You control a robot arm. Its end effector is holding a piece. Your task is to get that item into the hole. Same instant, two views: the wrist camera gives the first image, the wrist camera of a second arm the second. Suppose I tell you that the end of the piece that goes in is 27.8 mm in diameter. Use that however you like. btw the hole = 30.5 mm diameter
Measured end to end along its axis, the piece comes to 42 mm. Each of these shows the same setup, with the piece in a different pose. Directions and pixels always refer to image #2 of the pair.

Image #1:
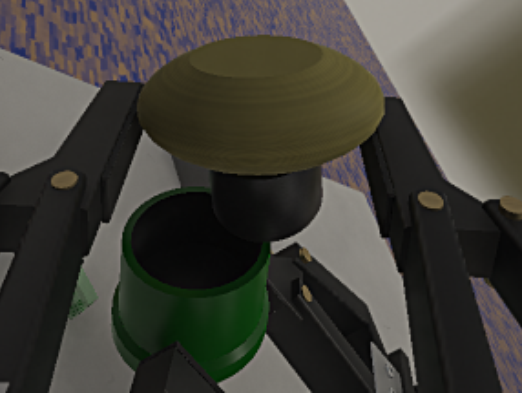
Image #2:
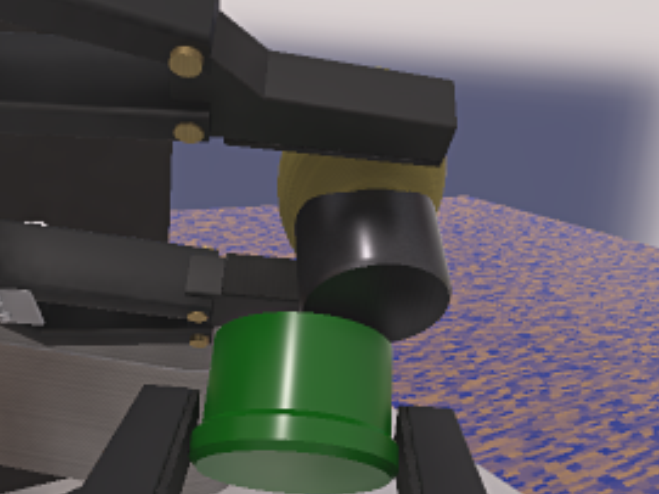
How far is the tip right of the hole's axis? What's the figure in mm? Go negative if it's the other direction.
13
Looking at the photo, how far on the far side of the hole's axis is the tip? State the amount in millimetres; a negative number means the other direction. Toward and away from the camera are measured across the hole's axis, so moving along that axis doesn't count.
-15
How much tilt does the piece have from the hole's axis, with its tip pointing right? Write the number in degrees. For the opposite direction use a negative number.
8
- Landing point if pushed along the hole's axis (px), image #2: [376, 322]

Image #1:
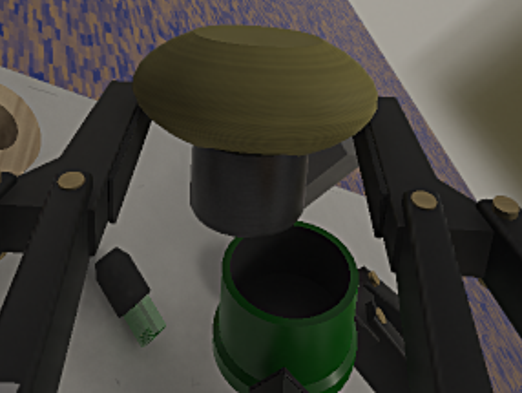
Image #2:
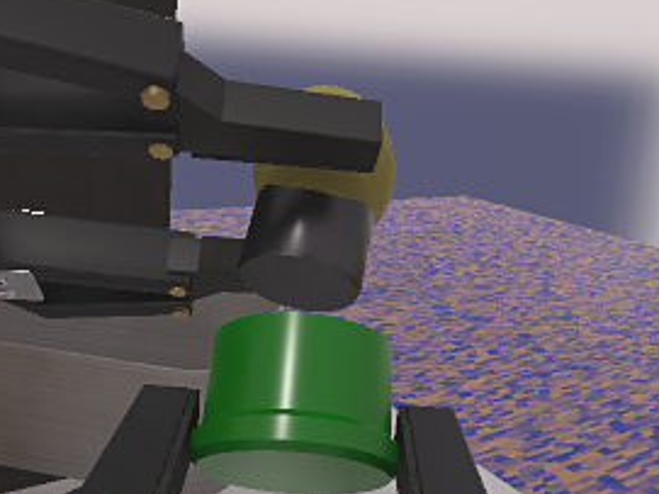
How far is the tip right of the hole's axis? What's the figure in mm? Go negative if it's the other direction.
-2
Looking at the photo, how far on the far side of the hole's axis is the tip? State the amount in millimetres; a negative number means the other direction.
12
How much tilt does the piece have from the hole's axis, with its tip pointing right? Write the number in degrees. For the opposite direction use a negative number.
-7
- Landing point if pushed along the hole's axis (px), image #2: [290, 367]
